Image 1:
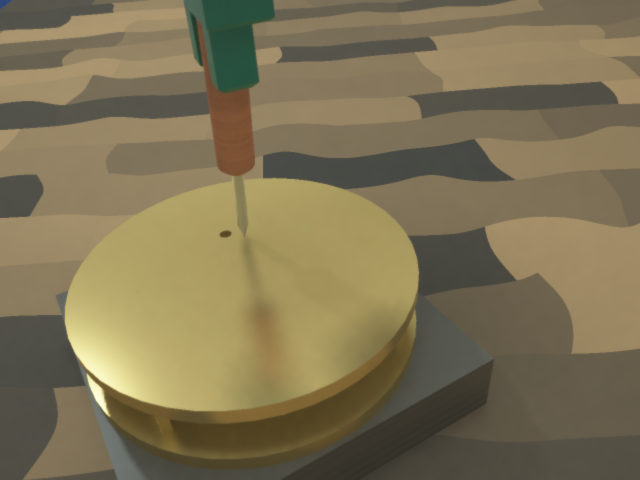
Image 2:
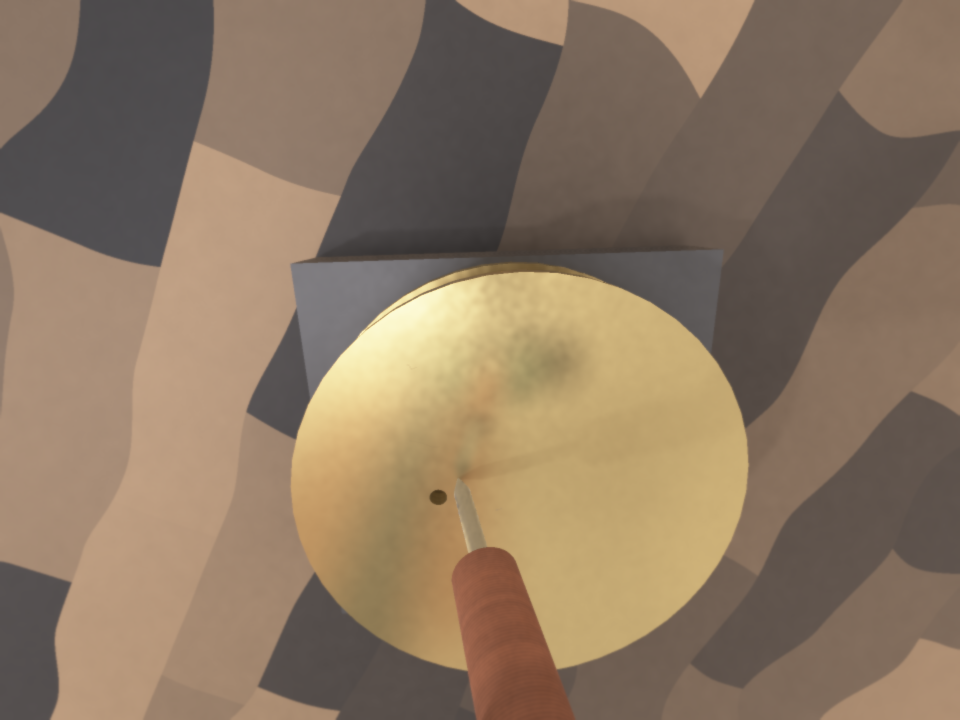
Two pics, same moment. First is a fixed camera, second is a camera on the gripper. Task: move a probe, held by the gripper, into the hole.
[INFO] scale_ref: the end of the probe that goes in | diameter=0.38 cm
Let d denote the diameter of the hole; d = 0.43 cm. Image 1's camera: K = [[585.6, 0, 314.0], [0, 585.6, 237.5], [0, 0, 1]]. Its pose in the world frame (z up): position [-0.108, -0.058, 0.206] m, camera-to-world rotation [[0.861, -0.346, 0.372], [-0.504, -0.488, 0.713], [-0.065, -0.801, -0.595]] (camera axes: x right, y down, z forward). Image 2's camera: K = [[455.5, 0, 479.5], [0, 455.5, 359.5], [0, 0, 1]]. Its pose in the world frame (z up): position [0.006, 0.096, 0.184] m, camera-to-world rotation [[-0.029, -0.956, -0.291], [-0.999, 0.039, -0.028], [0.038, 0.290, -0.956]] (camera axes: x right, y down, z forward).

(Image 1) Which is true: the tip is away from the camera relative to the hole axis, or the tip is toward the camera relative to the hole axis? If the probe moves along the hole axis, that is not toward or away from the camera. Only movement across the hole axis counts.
toward
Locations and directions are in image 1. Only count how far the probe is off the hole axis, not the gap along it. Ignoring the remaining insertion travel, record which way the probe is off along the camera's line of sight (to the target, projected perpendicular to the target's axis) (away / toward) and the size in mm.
Toward, 3.3 mm
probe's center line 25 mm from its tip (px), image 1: (237, 179)
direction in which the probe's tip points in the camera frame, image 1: [0.00, 0.71, 0.70]
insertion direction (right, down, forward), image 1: [0.06, 0.80, 0.59]
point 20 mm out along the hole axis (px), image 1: (216, 185)
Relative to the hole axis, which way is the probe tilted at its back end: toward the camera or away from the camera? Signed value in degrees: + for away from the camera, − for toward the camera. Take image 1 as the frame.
-9
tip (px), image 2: (458, 479)
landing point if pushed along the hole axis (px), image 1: (244, 236)
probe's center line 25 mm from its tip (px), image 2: (478, 550)
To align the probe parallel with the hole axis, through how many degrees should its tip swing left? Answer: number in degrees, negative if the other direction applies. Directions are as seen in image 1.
-2
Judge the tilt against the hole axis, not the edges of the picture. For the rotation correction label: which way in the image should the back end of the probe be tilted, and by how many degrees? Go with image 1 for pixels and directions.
Left, 2°
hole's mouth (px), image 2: (438, 497)
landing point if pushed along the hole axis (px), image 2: (458, 478)
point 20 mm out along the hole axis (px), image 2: (433, 555)
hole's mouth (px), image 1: (225, 234)
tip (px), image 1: (244, 235)
